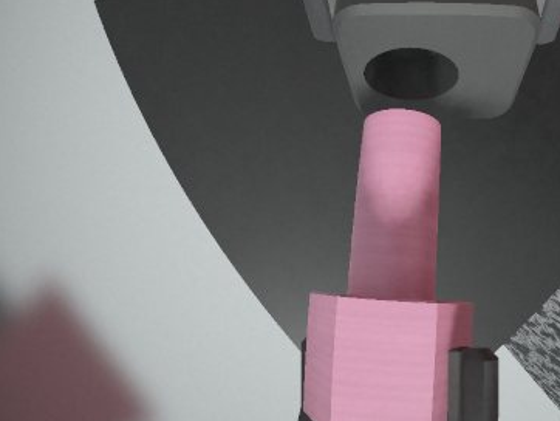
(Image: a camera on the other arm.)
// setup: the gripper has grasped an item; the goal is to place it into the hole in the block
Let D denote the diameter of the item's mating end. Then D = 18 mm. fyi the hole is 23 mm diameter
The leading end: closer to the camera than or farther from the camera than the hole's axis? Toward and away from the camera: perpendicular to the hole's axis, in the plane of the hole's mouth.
Farther

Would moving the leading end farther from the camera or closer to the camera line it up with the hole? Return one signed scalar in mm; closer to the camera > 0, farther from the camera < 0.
2.7

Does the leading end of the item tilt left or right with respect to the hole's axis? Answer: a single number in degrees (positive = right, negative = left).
2.5

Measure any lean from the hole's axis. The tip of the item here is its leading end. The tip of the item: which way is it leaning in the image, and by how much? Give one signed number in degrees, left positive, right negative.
-2.5°

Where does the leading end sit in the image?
(402, 127)

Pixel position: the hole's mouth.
(411, 76)

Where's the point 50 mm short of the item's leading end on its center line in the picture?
(387, 351)

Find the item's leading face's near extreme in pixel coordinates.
(402, 109)

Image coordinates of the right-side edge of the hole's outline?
(458, 78)

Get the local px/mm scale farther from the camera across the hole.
2.3

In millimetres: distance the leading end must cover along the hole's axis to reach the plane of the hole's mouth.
12.4 mm
